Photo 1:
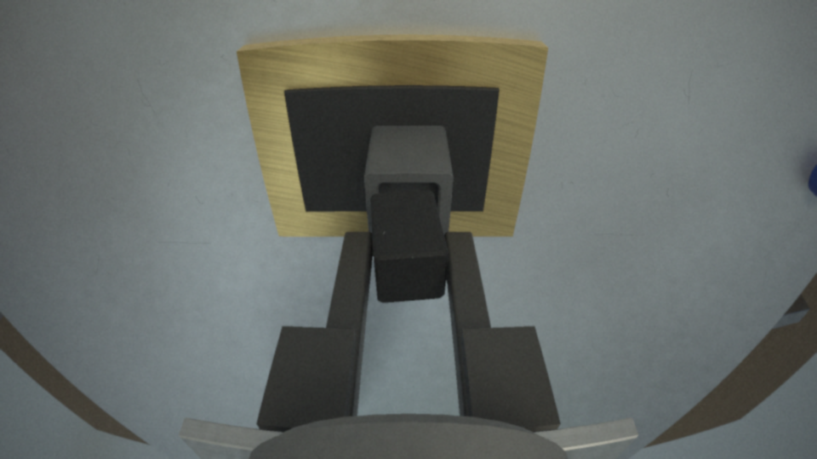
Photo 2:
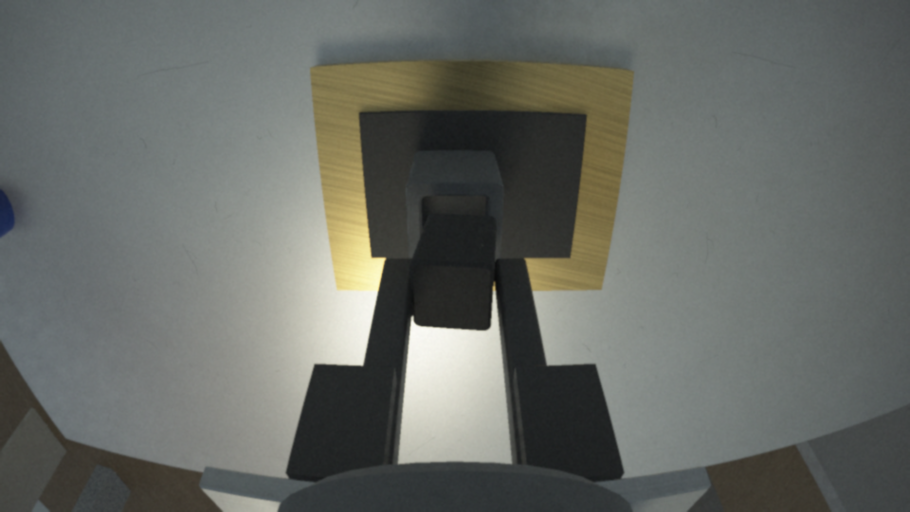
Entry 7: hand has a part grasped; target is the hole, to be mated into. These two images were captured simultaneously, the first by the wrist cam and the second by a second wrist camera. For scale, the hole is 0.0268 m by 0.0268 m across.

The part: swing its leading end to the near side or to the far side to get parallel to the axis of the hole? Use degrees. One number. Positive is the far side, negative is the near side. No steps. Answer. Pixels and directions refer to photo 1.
0
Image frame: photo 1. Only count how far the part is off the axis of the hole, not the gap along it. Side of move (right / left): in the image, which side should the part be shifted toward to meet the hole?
Right
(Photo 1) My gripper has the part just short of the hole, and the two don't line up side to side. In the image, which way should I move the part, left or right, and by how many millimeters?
Right, 2.9 mm
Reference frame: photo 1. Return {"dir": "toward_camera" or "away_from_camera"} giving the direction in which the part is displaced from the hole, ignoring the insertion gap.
{"dir": "toward_camera"}
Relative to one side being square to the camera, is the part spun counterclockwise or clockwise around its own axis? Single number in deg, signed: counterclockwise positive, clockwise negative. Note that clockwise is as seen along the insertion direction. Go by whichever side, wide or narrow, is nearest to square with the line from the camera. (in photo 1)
-6
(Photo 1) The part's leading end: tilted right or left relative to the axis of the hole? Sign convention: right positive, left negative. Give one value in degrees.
-6
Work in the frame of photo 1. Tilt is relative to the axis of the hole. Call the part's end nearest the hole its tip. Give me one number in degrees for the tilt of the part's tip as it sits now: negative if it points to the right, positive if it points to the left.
+6°
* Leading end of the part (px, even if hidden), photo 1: x=402, y=214
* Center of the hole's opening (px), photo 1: x=408, y=208
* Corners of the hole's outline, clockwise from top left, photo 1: x=378, y=184, x=439, y=184, x=436, y=230, x=380, y=230
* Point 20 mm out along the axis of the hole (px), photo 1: x=408, y=237
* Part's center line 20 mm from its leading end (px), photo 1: x=406, y=246
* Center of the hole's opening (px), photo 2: x=454, y=227
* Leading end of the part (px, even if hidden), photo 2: x=461, y=244
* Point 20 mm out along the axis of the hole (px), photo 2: x=454, y=250
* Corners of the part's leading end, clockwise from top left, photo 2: x=430, y=214, x=493, y=217, x=491, y=272, x=432, y=269
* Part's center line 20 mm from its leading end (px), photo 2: x=456, y=270
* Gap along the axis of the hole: 8.8 mm
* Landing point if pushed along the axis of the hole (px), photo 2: x=461, y=234
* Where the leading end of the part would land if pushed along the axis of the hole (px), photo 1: x=402, y=202
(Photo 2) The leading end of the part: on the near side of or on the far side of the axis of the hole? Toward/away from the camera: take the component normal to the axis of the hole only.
Far side
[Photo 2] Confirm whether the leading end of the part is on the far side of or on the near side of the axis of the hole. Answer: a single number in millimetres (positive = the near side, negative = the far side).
-3.3
